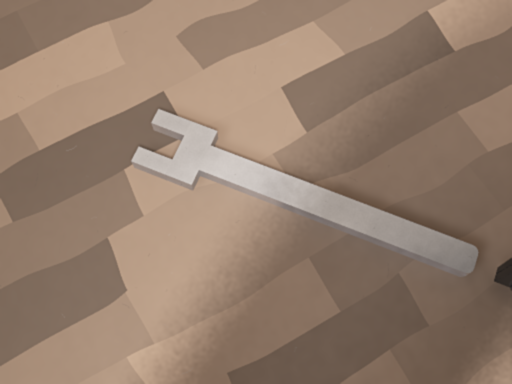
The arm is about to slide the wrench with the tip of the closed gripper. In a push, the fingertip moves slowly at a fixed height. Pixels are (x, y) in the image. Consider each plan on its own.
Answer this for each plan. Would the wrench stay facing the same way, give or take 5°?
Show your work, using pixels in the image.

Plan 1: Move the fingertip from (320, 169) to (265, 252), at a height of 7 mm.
Center of mass: (288, 192)
Looking along the push, its line passes 11 mm left of the center of mass.
Pushing on the left turns it clockwise.
Answer: No

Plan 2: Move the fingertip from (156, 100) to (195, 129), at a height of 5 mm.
Center of mass: (288, 192)
Looking along the push, its line passes 4 mm right of the center of mass.
That leaves almost no lever to turn it.
Answer: Yes

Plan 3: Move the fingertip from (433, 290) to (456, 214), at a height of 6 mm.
Center of mass: (288, 192)
Looking along the push, its line passes 129 mm right of the center of mass.
Pushing on the right turns it counterclockwise.
Answer: No

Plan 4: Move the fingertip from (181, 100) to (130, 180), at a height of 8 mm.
Center of mass: (288, 192)
Looking along the push, its line passes 116 mm right of the center of mass.
Pushing on the right turns it counterclockwise.
Answer: No

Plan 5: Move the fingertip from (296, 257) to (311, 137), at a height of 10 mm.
Center of mass: (288, 192)
Looking along the push, its line passes 13 mm right of the center of mass.
Pushing on the right turns it counterclockwise.
Answer: No

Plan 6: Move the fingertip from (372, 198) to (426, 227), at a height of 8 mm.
Center of mass: (288, 192)
Looking along the push, its line passes 29 mm left of the center of mass.
The fingertip meets that side 82° from head-on, so it slides along it, and the force ends up near the center of mass.
Answer: Yes

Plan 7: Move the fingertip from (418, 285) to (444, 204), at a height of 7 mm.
Center of mass: (288, 192)
Looking along the push, its line passes 118 mm right of the center of mass.
Pushing on the right turns it counterclockwise.
Answer: No
